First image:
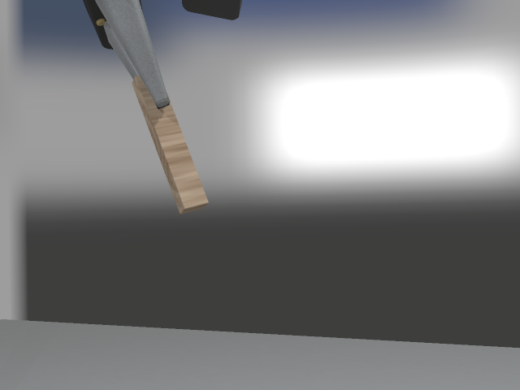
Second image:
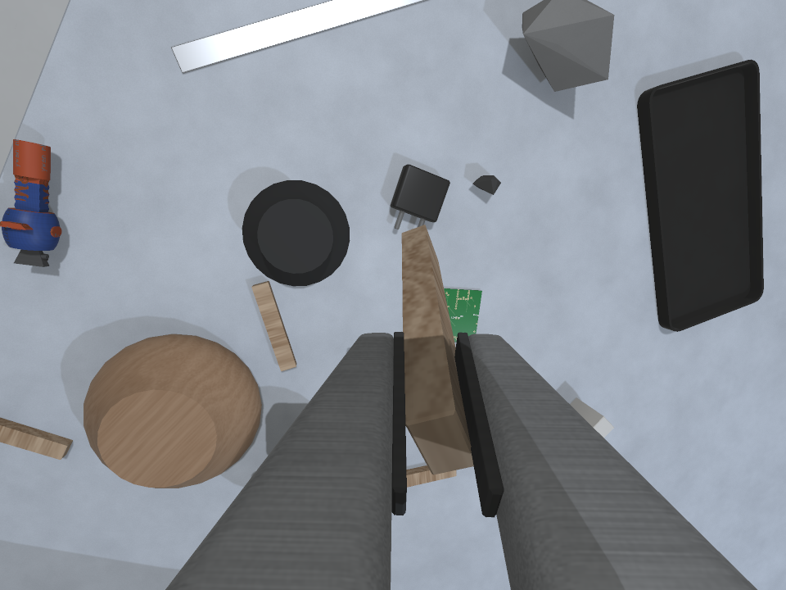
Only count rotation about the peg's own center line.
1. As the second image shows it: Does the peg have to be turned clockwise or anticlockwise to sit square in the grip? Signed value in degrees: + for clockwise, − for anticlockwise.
21
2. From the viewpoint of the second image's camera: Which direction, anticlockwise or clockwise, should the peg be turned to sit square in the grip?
Clockwise
